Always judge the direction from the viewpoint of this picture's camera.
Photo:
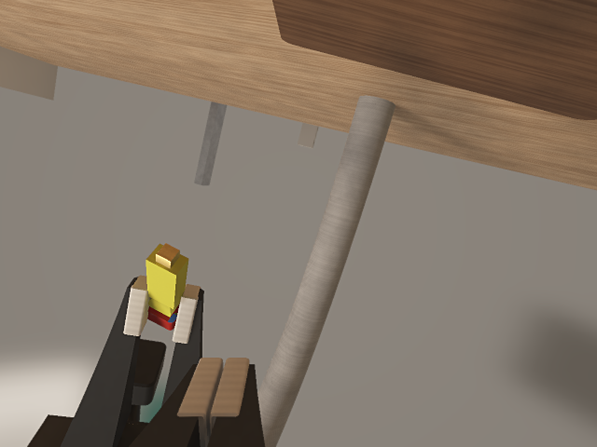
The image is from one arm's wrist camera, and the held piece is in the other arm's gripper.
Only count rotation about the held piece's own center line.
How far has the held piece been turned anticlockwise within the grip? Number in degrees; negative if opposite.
-18.6

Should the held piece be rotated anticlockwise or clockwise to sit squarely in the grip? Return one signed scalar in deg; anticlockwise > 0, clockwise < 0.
18.6
